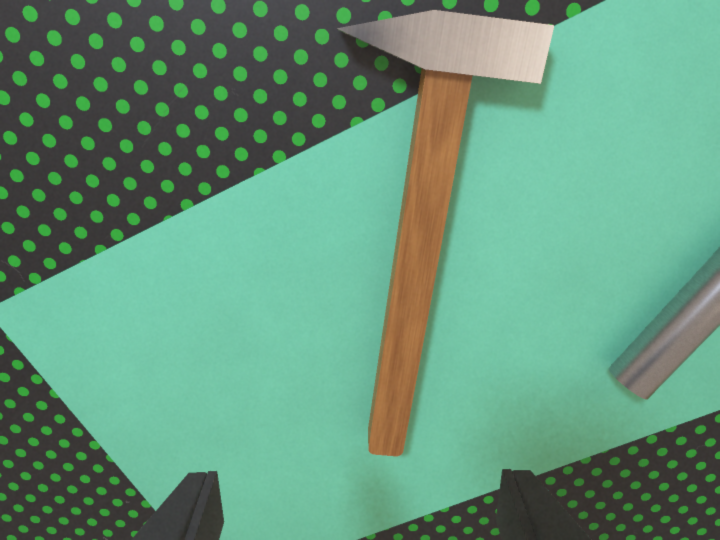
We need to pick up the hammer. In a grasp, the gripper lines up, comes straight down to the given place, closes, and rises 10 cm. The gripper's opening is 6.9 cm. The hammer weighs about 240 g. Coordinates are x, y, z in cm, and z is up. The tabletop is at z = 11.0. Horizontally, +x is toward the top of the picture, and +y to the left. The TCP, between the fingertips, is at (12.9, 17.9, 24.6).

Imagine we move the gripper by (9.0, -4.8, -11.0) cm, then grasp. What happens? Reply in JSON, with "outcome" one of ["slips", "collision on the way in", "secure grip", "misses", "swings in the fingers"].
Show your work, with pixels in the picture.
Open fingertips: (394, 84) and (578, 83)
Their height above the table: 2.6 cm
Way in: clear.
Between the pads: nothing. They close 0.6 cm short of it.
Answer: {"outcome": "misses"}

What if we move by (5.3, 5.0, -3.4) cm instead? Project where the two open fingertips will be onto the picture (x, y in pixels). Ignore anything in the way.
(45, 248) and (301, 247)
